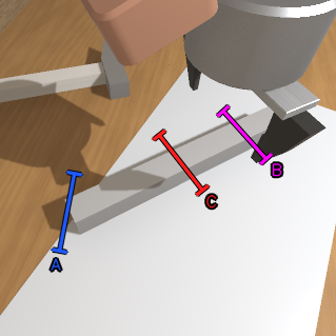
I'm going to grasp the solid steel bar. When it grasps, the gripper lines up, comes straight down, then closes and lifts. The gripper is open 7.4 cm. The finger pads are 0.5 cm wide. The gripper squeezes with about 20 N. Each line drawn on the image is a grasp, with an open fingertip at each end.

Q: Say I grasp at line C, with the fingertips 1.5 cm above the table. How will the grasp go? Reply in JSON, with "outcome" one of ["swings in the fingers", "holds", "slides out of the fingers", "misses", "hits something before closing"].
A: {"outcome": "holds"}
